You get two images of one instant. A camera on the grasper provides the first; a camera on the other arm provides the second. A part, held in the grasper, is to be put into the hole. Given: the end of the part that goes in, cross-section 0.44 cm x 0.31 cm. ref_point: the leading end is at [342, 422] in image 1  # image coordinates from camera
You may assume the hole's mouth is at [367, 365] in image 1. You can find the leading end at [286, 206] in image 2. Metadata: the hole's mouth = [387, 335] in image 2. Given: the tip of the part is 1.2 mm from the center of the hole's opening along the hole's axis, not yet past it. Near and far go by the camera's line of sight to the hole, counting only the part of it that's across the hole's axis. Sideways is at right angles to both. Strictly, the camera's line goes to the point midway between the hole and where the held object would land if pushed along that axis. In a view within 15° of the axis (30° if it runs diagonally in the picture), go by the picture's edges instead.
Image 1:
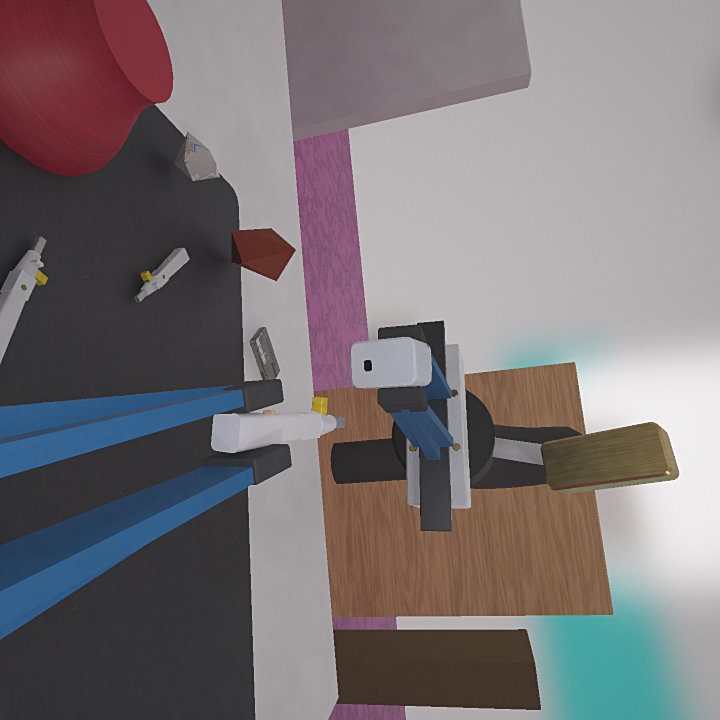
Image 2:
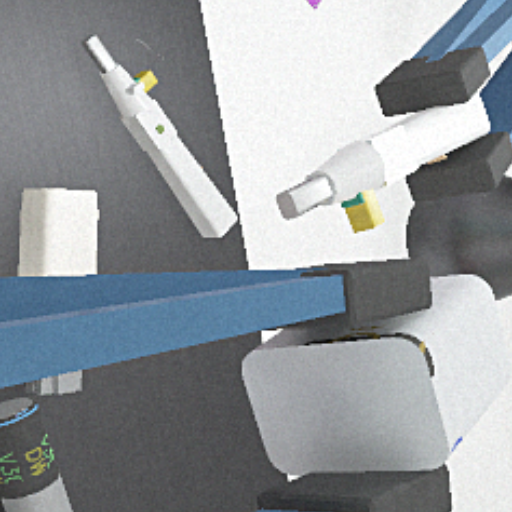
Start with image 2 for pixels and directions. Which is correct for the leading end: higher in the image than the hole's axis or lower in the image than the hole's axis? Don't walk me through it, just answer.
Higher
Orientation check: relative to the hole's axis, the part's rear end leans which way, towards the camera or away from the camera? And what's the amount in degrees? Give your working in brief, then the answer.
Leading end at [286, 206]
50 mm back along its center line: [424, 135]
If it were straight, that would be at [426, 132]
The difference has a component of 3.1 px away from the camera
At about 4.49 px/mm, that's 3.1 / 4.49 = 0.7 mm
Its rear end leans asin(0.7 / 50) = 1° that way, so its leading end points towards the camera
Answer: 1° away
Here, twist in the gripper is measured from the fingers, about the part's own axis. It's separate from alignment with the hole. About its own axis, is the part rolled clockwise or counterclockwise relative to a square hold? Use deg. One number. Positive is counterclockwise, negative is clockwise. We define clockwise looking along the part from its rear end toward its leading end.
-7
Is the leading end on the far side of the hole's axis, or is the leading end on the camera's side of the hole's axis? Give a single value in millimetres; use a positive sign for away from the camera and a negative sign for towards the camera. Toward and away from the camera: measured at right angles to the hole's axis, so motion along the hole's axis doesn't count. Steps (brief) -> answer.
Image 2: leading end at [286, 206], hole at [387, 335]
Image 1: leading end at [342, 422], hole at [367, 365]
Let g be the gap along the axis, d the offset away from image 2's camera, and s the offset downward in image 2
s ≈ -24.8 mm
In image 2 it looks 1.6 mm out along the axis: 0.6 g - 0.8 d - 0.1 s = 1.6
In image 1 it looks 6.9 mm out along the axis: 0.38 g + 0.9 d - 0.19 s = 6.9
Solving: g = 1.1 mm, d = 2.0 mm
Answer: 2.0
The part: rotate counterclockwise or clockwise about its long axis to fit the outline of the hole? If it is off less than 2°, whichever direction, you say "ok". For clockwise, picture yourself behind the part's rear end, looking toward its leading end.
Counterclockwise
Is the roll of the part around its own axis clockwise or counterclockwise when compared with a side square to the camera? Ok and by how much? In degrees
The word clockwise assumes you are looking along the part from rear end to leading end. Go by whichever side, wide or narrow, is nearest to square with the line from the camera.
9° counterclockwise
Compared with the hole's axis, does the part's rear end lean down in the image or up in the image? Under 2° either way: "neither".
neither
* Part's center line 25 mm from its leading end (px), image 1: [310, 424]
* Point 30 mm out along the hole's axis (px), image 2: [464, 267]
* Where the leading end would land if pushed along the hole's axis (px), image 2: [282, 208]
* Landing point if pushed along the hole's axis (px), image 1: [343, 422]
